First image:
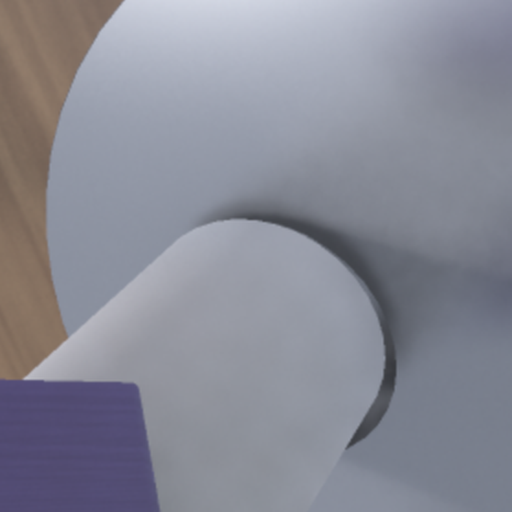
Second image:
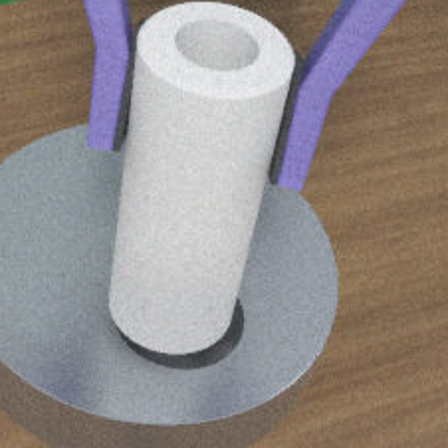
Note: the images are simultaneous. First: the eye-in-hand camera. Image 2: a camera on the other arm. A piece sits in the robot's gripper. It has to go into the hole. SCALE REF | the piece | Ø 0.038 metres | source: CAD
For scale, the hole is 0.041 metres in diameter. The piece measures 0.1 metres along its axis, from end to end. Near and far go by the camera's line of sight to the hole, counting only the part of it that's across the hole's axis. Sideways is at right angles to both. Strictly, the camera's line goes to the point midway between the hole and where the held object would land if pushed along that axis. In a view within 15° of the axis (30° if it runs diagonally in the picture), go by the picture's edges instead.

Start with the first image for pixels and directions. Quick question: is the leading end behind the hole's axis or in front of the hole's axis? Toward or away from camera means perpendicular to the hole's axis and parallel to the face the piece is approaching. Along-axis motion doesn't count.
In front
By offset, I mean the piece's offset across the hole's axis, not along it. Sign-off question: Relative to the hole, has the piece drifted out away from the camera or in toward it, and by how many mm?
In toward the camera, 3 mm
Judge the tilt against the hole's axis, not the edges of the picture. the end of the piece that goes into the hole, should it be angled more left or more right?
right
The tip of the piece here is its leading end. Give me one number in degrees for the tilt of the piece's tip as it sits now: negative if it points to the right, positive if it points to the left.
+2°
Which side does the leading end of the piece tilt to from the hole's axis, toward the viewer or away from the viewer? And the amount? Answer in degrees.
Away, 3°
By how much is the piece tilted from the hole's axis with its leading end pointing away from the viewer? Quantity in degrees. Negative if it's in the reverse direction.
3
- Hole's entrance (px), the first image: (265, 341)
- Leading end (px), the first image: (259, 335)
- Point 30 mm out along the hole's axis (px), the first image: (173, 441)
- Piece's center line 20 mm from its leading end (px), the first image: (205, 399)
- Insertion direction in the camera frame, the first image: [0.57, -0.36, 0.74]
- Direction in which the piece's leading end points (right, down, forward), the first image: [0.53, -0.35, 0.77]
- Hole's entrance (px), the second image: (179, 313)
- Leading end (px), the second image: (170, 304)
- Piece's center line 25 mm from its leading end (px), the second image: (180, 249)
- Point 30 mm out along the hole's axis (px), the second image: (193, 252)
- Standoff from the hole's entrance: 4 mm
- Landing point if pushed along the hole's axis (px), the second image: (169, 311)
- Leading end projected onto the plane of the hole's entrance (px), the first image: (268, 324)
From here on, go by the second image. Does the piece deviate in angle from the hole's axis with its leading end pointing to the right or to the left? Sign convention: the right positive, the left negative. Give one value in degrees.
2
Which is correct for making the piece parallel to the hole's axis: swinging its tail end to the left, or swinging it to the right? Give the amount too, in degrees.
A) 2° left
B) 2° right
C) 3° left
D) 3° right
B
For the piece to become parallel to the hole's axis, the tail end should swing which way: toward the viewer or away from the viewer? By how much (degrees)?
Toward, 3°
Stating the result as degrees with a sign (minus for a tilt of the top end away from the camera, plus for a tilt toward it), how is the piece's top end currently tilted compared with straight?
-3°
